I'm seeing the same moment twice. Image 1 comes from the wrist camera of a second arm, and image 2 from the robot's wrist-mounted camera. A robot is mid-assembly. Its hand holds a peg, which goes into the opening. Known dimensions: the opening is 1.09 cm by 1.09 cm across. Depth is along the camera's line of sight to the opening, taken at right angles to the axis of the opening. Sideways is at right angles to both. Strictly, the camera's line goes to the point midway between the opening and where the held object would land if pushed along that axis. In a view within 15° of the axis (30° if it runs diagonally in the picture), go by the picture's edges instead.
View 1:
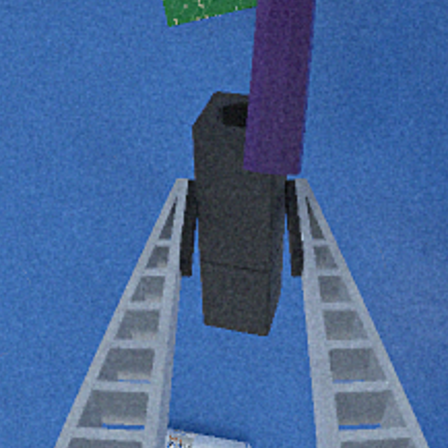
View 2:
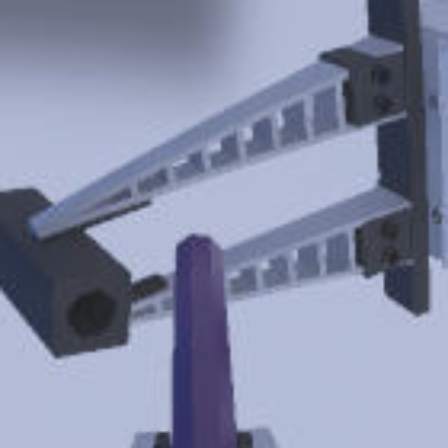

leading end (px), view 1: [272, 170]
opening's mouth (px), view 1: [243, 113]
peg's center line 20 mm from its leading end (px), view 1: [281, 60]
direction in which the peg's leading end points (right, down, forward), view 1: [-0.08, 0.99, 0.12]
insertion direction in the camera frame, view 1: [0.00, 0.83, 0.56]
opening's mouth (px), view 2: [92, 314]
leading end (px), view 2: [197, 255]
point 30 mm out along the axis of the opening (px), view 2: [152, 378]
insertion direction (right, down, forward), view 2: [-0.50, -0.49, 0.71]
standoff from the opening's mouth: 0.26 cm
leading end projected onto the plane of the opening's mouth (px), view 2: [192, 251]
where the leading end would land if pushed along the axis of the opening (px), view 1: [271, 182]
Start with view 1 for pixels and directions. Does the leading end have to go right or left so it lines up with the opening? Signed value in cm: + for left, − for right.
0.60
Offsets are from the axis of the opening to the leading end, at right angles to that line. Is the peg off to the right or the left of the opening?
It's off to the right.
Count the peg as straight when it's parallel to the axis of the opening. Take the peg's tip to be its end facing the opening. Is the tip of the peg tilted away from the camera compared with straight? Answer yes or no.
no
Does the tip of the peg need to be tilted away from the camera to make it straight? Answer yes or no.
yes
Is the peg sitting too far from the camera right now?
No
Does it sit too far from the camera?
No.
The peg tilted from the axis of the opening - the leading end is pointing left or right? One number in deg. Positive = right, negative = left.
-4
